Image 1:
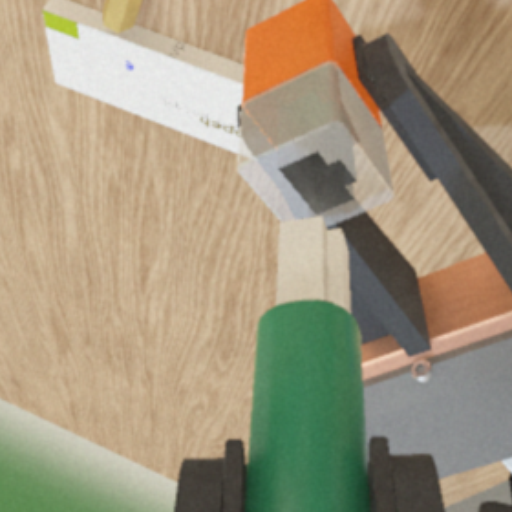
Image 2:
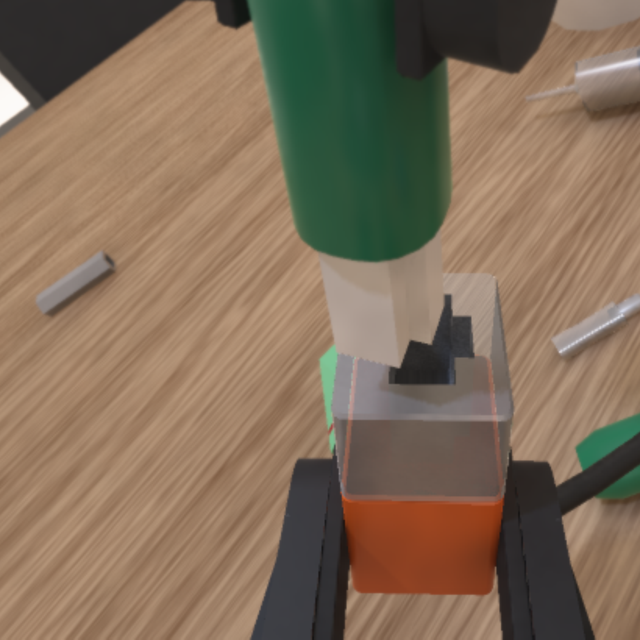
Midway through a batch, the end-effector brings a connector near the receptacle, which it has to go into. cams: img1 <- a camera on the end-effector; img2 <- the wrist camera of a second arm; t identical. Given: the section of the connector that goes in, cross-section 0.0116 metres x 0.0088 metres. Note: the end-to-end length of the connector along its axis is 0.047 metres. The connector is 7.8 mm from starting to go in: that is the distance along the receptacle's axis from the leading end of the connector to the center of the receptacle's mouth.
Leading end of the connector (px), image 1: (309, 242)
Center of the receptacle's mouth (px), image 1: (316, 184)
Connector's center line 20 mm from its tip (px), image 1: (309, 363)
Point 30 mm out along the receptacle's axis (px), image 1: (327, 354)
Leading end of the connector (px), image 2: (387, 314)
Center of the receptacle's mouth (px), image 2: (422, 335)
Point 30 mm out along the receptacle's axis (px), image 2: (421, 120)
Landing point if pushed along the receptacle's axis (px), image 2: (389, 361)
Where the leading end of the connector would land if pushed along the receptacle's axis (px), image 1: (308, 205)
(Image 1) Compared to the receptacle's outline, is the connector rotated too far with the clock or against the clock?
with
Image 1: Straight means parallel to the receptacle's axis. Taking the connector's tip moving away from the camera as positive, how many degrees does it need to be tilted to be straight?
2°
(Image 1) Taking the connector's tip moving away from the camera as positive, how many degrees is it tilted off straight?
-2°
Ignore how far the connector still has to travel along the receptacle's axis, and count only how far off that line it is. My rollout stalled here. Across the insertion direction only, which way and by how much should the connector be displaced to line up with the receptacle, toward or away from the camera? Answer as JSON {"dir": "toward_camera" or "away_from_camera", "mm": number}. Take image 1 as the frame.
{"dir": "toward_camera", "mm": 4.7}
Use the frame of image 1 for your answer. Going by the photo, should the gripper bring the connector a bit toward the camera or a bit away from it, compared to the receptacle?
A bit toward the camera, 4.7 mm.
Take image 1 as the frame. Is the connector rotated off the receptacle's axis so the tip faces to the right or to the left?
Right
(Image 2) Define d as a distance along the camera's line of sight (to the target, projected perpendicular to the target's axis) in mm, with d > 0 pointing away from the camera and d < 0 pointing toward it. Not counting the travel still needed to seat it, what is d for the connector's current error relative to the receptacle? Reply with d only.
-3.3
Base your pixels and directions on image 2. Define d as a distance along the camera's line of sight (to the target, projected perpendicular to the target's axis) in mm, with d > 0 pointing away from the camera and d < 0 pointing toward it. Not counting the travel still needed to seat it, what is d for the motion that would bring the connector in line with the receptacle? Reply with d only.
3.3
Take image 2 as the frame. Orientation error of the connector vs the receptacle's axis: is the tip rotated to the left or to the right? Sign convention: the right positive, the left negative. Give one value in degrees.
3
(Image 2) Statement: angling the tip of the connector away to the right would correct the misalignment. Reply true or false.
false
